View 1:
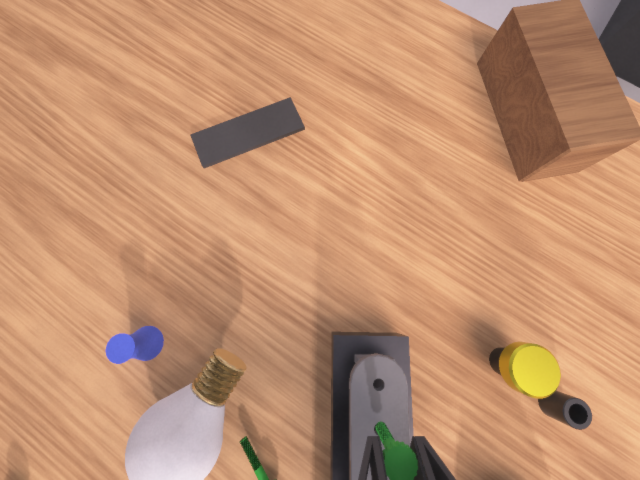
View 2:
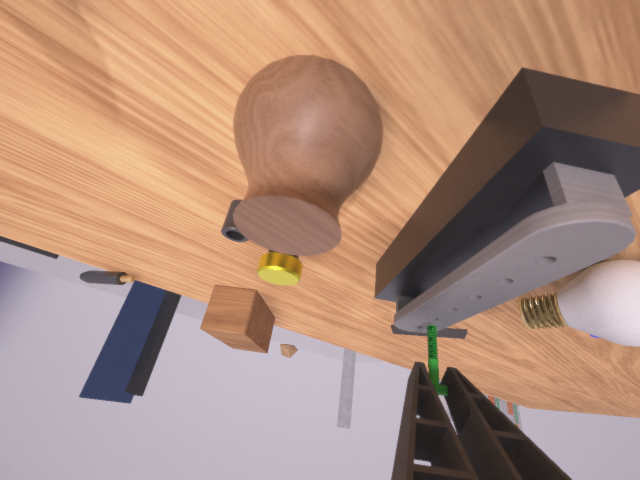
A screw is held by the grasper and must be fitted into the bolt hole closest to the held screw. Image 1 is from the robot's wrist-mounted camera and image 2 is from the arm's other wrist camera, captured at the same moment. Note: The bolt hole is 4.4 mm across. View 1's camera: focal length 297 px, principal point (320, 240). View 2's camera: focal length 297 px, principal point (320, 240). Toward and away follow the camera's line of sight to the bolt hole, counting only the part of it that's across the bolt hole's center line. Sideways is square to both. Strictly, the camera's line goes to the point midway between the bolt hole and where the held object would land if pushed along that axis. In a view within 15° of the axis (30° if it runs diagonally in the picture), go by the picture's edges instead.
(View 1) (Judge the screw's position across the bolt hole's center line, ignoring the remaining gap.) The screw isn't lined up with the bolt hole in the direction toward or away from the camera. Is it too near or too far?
Too near
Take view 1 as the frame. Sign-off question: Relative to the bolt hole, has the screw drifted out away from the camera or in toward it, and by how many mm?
In toward the camera, 1 mm
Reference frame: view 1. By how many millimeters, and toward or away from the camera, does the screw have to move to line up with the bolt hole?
1 mm away from the camera.
